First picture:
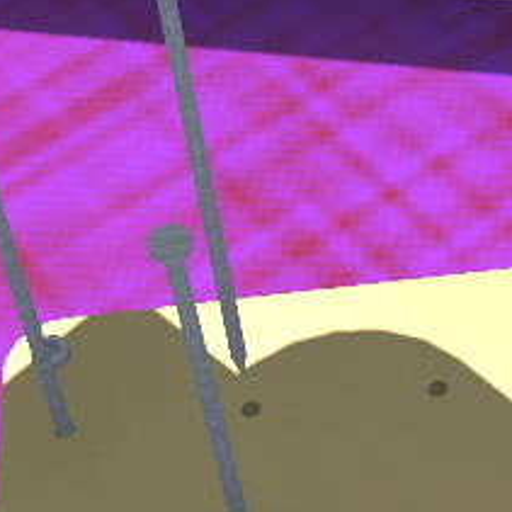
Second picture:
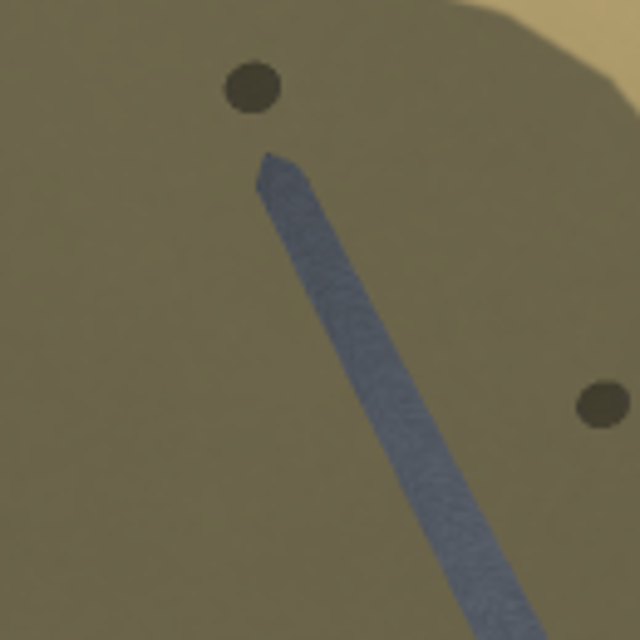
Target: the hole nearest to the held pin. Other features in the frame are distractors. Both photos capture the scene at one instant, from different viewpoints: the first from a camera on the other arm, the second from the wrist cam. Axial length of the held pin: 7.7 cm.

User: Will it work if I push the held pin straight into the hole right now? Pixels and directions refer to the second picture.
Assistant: No. Swing the held pin's back end 6° to the left and 4° away from the viewer, pivoting on its leading end. Then guide it straight in.
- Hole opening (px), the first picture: [250, 409]
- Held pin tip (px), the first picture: [242, 374]
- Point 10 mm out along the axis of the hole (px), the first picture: [237, 351]
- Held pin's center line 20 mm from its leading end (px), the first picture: [214, 234]
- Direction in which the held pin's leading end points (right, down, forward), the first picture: [0.11, 0.82, 0.56]
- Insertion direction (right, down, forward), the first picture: [0.11, 0.74, 0.66]
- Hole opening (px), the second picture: [252, 88]
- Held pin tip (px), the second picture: [267, 156]
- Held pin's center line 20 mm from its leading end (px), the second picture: [378, 376]
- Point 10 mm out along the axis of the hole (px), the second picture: [277, 204]
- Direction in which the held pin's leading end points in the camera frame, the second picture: [-0.13, -0.34, 0.93]
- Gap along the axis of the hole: 0.0060 m
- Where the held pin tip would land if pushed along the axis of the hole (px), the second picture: [252, 87]
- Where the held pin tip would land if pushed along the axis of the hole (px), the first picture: [250, 409]
